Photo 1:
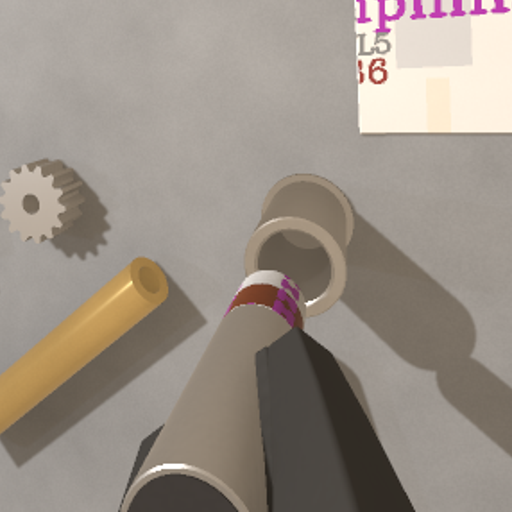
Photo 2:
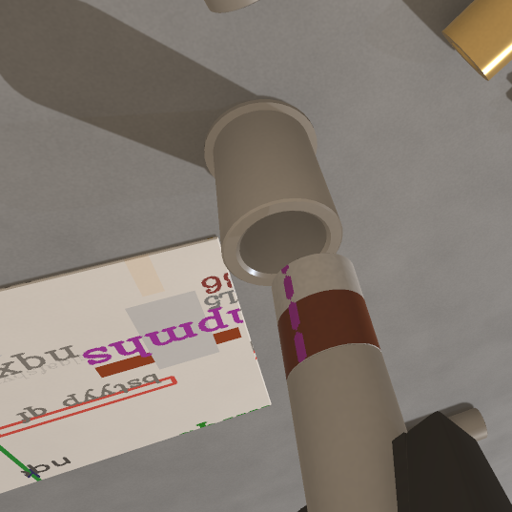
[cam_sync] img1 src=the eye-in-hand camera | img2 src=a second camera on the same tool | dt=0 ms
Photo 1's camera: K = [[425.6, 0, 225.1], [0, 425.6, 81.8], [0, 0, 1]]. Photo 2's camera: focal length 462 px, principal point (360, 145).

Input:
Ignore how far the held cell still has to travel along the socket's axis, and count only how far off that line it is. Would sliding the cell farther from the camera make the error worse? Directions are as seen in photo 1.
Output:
Yes
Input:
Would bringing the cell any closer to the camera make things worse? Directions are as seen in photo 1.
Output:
No
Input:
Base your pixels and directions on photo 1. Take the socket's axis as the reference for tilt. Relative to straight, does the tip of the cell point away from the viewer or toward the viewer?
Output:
away
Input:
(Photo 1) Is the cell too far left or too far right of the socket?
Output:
left
